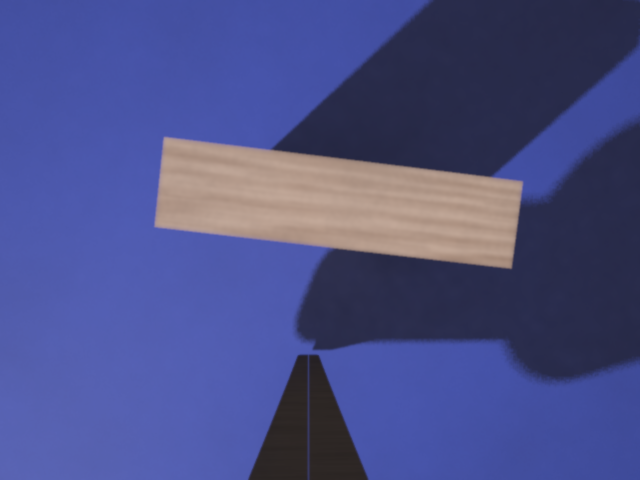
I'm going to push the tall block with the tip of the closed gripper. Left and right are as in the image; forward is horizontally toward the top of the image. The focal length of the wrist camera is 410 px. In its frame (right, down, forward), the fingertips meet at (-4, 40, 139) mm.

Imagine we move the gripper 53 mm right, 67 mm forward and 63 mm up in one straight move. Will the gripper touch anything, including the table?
Yes.

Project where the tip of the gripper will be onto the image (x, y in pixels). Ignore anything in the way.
(596, 104)

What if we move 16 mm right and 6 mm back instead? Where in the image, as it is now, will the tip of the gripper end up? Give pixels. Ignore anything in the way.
(356, 376)

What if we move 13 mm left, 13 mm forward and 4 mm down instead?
(269, 319)
